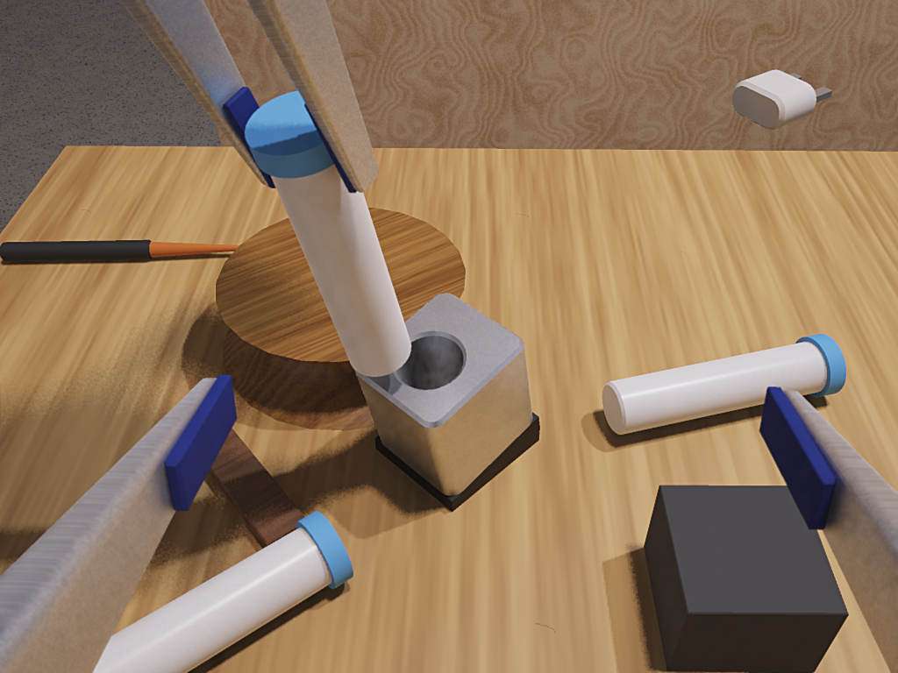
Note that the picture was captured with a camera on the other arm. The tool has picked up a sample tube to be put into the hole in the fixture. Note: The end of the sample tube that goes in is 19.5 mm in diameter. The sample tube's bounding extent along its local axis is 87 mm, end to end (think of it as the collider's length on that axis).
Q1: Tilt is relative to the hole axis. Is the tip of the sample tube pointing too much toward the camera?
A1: No
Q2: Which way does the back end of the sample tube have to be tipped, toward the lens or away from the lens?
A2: Away from the lens
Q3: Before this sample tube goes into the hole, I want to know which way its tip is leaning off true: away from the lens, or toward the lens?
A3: Away from the lens
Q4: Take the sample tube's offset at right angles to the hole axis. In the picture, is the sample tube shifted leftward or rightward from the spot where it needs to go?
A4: It's shifted leftward.
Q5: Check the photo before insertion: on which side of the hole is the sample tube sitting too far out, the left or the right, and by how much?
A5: The left, 14 mm
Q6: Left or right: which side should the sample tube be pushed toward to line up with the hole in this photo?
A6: right
